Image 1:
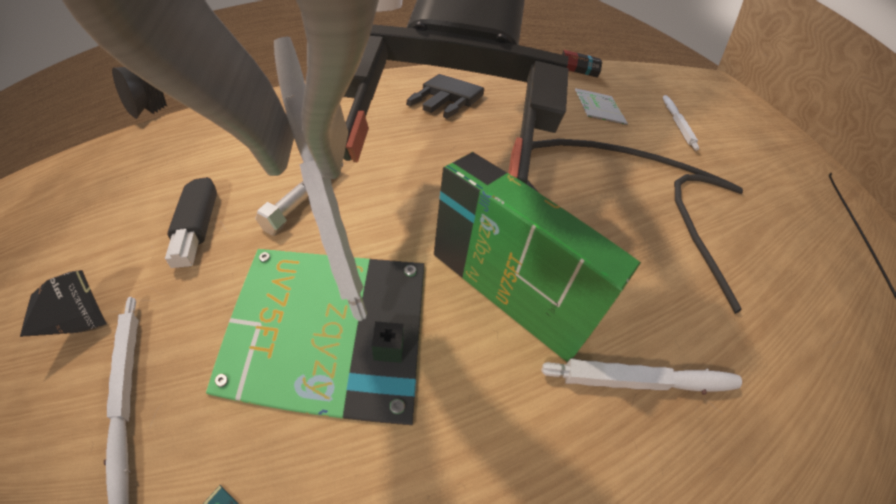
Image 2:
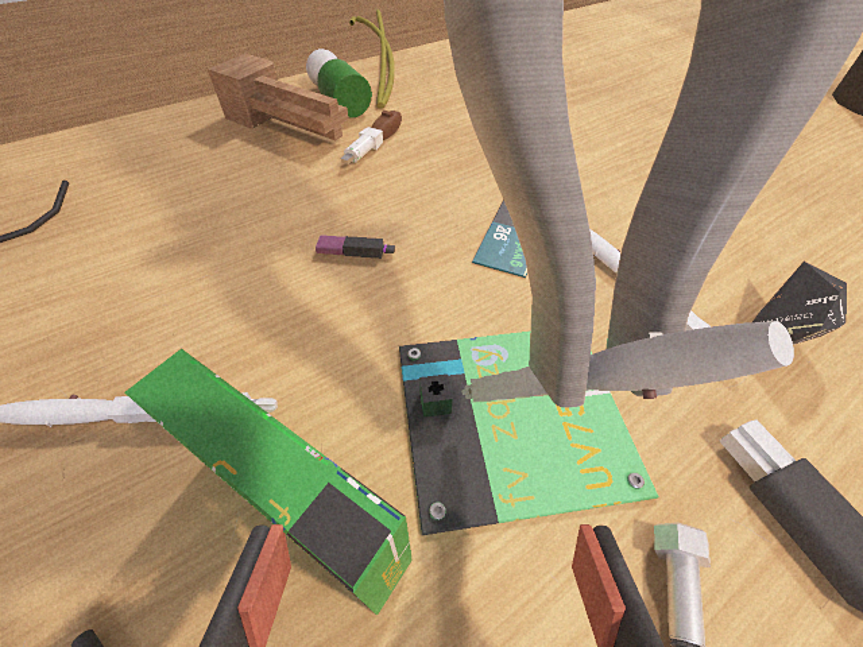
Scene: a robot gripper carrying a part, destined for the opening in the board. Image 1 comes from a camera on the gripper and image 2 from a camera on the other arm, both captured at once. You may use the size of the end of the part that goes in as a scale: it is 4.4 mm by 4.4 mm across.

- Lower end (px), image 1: x=361, y=318
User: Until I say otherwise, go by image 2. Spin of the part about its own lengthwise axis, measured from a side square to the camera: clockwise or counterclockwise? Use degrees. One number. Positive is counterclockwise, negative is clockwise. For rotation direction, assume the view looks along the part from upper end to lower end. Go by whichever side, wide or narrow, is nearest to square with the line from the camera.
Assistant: -5
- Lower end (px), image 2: x=466, y=392
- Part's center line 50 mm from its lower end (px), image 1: x=315, y=172
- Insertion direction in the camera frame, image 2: [-0.01, 0.62, 0.78]
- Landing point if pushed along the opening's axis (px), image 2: x=465, y=395
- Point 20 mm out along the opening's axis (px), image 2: x=437, y=353
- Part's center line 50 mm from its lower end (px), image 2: x=568, y=376
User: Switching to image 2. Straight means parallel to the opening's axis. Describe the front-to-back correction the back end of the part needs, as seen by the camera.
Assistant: Leaning away from the camera
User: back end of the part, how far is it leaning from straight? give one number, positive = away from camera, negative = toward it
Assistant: -23°
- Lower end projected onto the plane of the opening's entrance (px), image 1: x=361, y=321
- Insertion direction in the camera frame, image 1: [-0.09, 0.67, 0.74]
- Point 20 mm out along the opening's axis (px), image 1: x=386, y=301
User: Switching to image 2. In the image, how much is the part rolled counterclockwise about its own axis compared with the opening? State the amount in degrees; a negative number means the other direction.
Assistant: 1
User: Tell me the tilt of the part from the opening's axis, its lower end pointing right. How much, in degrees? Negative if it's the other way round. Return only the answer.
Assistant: -24
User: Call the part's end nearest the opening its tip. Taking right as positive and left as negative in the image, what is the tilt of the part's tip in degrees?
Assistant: -24°
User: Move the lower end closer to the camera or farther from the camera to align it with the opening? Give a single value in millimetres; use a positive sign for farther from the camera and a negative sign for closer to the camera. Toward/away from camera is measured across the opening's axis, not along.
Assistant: 1.8
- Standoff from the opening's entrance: 2.0 mm
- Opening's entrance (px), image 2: x=435, y=387
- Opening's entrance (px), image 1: x=387, y=334
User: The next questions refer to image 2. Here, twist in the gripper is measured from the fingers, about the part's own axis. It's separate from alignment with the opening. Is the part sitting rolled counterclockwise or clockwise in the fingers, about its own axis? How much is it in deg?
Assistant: Clockwise, 3°
